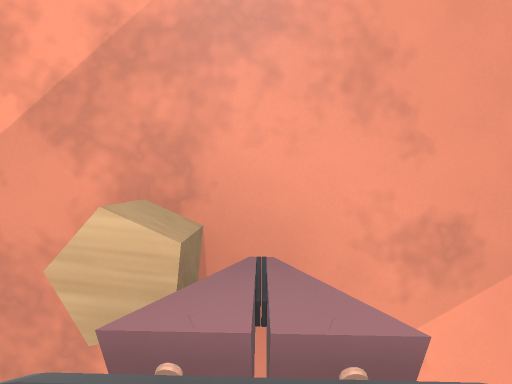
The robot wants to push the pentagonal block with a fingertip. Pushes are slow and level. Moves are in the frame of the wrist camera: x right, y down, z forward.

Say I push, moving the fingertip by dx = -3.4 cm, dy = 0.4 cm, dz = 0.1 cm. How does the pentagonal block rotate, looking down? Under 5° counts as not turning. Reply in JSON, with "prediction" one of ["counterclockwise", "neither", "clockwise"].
{"prediction": "clockwise"}
